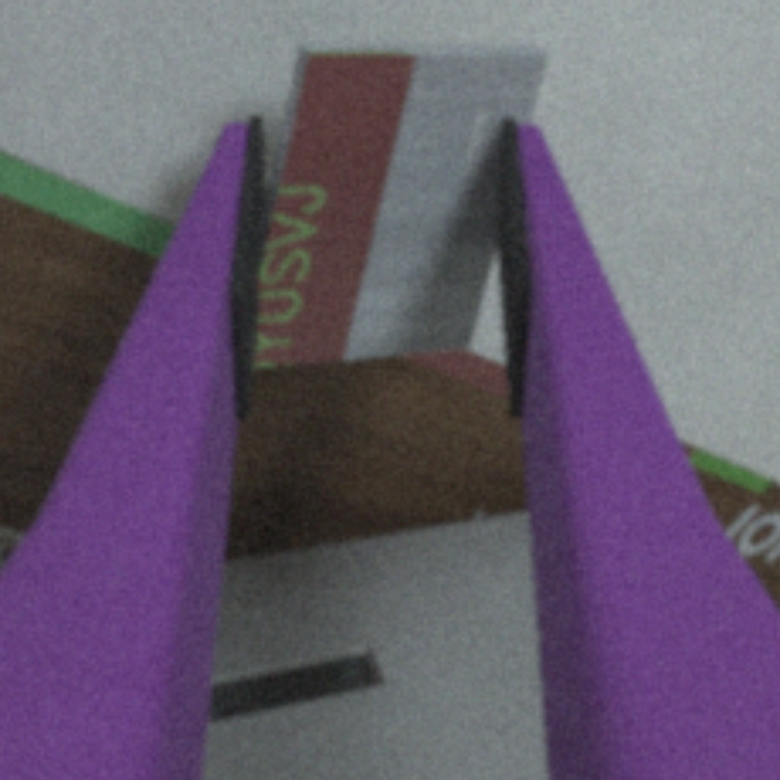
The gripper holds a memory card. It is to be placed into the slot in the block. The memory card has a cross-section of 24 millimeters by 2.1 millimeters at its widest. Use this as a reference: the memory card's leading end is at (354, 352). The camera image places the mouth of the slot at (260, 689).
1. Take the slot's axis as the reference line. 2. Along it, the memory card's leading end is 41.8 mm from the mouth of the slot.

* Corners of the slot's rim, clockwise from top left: (132, 697), (367, 649), (381, 681), (143, 733)
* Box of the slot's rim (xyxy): [132, 649, 381, 733]
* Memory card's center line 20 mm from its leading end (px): (399, 166)
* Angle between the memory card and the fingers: 102°
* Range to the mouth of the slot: 19.0 cm
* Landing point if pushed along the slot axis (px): (260, 657)
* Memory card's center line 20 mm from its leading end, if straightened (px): (407, 182)

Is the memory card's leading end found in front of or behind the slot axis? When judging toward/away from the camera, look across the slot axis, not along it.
Behind

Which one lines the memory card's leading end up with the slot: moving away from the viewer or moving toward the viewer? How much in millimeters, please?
Toward, 3.7 mm

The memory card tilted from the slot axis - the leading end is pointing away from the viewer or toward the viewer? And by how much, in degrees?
Toward, 7°

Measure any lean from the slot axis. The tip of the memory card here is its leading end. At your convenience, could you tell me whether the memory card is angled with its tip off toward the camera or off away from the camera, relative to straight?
Toward

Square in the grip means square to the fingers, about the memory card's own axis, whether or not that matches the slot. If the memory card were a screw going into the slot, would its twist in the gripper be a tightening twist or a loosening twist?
It would be a loosening twist of 24 degrees.

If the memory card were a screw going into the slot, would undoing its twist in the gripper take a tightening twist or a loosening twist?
It would take a tightening twist of 24 degrees.

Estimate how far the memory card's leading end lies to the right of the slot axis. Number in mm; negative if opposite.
-1.0

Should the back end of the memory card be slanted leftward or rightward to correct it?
It should be slanted rightward.

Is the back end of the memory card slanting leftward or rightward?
It slants leftward.
